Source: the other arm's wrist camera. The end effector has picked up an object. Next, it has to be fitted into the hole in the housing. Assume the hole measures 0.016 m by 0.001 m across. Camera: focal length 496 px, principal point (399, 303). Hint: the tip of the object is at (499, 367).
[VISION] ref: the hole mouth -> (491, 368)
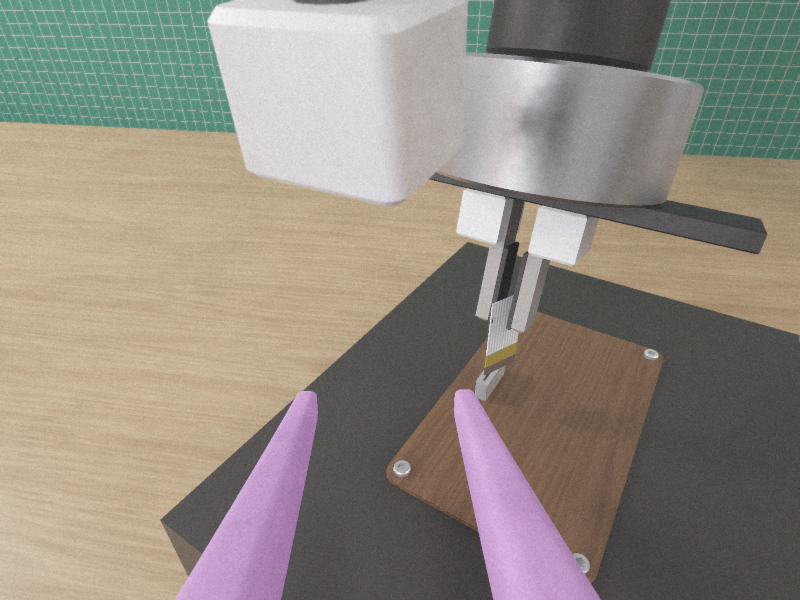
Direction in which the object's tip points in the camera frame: [0.01, 0.82, 0.58]
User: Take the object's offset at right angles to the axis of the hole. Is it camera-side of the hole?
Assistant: Yes.
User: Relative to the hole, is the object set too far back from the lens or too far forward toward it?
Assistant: Too far forward toward the lens, 9 mm.
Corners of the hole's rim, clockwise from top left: (498, 357), (500, 358), (485, 380), (482, 379)
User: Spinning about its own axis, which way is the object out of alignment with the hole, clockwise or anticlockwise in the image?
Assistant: It's out clockwise.
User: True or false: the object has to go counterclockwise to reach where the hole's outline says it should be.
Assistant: True.
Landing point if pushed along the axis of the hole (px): (496, 384)
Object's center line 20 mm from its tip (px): (504, 327)
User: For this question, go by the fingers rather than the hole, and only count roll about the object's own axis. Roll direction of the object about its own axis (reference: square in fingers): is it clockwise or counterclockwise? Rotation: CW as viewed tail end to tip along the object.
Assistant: Clockwise
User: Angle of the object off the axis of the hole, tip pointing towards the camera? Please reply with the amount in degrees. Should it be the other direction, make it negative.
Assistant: 0
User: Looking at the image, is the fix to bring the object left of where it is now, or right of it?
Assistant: The fix is to bring it left.
